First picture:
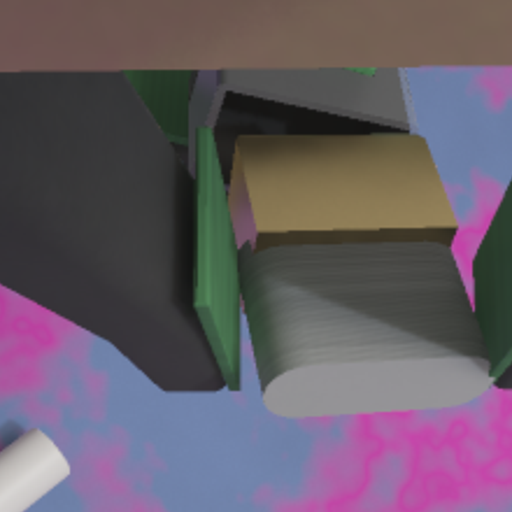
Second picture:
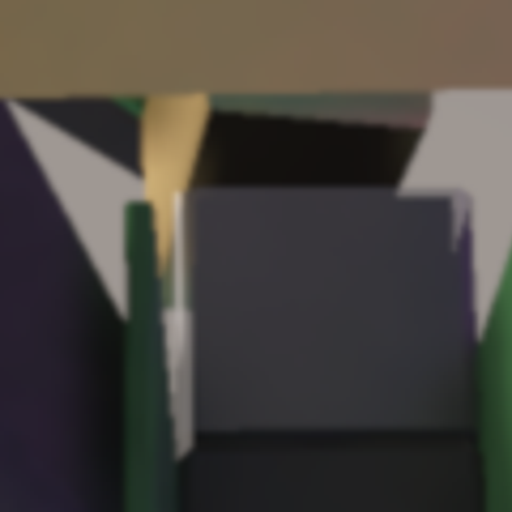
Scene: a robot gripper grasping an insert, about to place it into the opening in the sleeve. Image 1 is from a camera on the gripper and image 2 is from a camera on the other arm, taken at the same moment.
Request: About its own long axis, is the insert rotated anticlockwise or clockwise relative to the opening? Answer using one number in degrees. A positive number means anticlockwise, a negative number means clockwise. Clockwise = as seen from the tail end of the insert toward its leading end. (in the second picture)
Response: 9

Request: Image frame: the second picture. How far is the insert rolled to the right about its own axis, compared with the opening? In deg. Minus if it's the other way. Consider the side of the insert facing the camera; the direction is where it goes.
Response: 9

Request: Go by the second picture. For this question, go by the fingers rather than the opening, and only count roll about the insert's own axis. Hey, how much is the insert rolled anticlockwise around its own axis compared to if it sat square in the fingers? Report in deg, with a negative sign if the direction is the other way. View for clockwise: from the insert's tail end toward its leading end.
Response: -10

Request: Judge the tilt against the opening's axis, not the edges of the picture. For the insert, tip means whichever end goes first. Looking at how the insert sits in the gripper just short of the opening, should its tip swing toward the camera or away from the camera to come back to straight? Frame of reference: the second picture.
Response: Its tip should swing 7° away from the camera.

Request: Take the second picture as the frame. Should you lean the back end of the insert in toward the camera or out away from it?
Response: toward

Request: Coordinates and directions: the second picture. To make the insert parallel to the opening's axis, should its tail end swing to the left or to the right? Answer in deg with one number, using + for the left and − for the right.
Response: -1

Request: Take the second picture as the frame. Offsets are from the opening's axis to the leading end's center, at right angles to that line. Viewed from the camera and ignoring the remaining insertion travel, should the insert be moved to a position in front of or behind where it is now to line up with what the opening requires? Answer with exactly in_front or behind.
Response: in_front

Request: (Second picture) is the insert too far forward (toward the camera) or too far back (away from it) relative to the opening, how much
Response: too far back, 1.7 mm

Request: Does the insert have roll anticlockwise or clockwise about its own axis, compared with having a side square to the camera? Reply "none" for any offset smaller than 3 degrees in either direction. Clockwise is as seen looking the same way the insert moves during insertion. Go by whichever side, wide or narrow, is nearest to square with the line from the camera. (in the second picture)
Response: anticlockwise

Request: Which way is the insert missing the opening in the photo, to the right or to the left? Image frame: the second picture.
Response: It's missing it to the left.

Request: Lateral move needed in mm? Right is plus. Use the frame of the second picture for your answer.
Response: 2.1 mm
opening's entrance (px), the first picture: (302, 155)
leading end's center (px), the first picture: (321, 175)
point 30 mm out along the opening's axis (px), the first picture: (318, 307)
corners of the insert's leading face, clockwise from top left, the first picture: (239, 134), (417, 134), (393, 211), (228, 215)
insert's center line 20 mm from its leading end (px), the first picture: (350, 279)
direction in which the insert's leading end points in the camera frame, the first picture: [-0.19, -0.80, 0.58]
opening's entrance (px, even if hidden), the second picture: (309, 288)
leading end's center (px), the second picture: (280, 224)
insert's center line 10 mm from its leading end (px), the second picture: (274, 112)
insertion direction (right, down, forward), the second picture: [0.01, 0.97, -0.26]
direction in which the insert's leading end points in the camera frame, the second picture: [0.03, 0.93, -0.37]
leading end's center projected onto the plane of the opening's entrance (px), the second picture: (281, 299)
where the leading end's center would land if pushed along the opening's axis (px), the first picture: (317, 147)

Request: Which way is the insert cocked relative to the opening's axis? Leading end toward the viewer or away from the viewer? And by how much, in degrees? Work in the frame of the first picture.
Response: 2 degrees toward

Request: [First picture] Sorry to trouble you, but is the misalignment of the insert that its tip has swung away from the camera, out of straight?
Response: No
